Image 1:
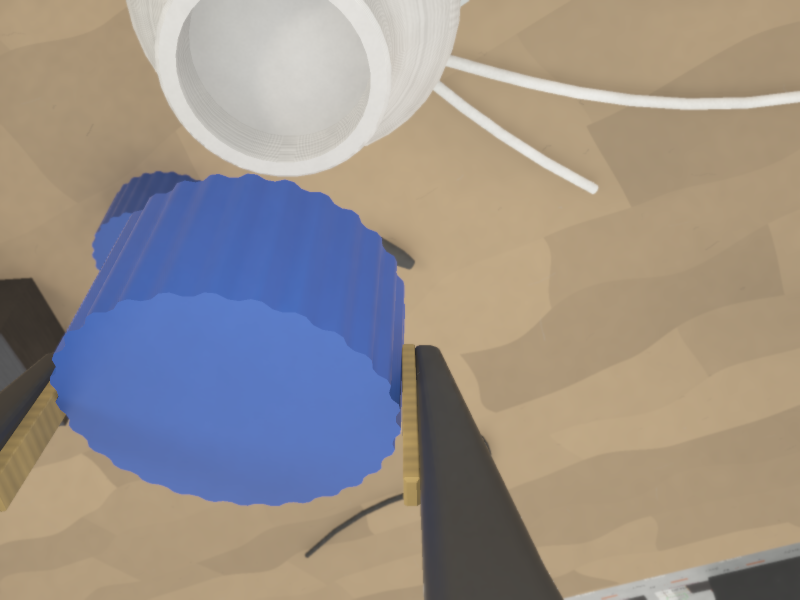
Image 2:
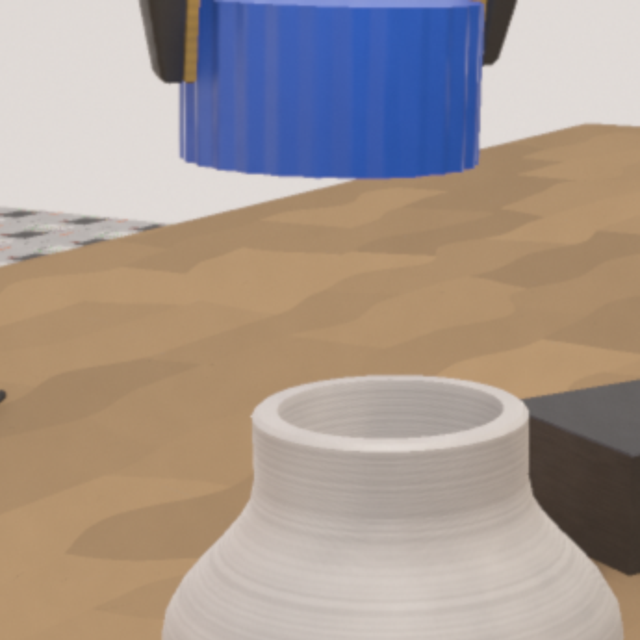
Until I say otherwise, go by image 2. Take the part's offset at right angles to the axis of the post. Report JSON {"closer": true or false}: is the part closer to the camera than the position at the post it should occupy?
{"closer": false}

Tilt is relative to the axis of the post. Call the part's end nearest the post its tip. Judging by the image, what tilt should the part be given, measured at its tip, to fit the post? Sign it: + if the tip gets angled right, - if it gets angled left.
2.0°

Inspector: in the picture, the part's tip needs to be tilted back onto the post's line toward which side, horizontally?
Right

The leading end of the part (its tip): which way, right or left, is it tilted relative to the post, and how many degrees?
Left, 2.0°

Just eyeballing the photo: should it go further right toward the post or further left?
It should go further right.

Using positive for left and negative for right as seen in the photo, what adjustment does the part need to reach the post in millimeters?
-10.7 mm

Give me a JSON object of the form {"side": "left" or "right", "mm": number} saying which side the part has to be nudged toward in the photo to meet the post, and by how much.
{"side": "right", "mm": 10.7}
